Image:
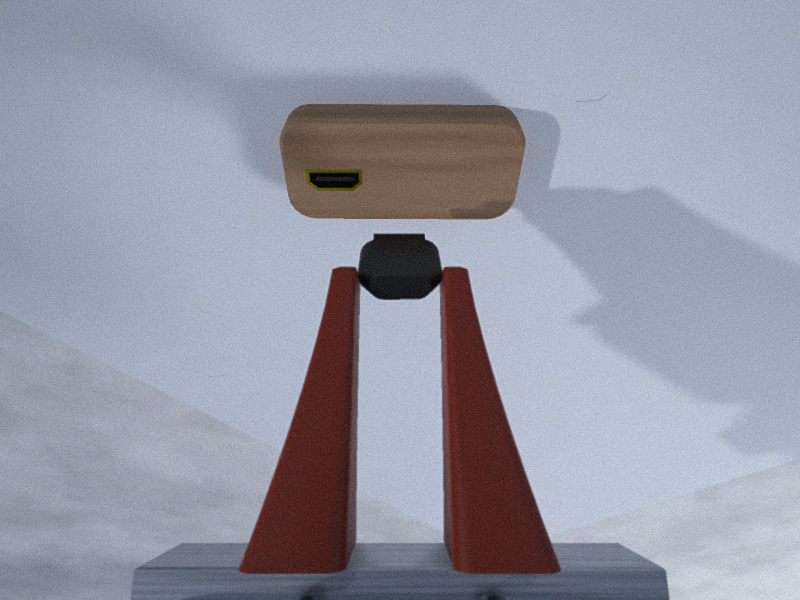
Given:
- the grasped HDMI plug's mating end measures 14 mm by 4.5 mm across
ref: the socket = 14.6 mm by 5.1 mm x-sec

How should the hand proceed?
Tilt the grasped HDMI plug's back end 11 deg to the far side, pivoting on its tip. Move the grasped HDMI plug 20 mm left and 6 mm to the near side. Then guide it straight in.
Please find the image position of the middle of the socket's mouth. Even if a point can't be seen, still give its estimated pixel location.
[334, 180]
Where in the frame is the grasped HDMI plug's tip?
[399, 240]
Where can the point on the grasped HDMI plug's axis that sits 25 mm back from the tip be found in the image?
[400, 284]
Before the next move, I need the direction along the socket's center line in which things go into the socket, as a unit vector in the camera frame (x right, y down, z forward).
[0.00, -0.67, 0.74]
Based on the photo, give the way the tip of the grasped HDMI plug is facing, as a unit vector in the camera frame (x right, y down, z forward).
[-0.01, -0.52, 0.86]
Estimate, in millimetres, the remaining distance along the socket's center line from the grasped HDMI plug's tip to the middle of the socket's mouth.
19 mm
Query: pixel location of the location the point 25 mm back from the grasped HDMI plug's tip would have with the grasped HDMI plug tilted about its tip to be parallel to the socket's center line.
[399, 301]
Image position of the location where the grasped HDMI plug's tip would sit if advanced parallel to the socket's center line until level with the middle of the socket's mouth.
[399, 205]
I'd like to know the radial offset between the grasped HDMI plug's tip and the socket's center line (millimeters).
21 mm
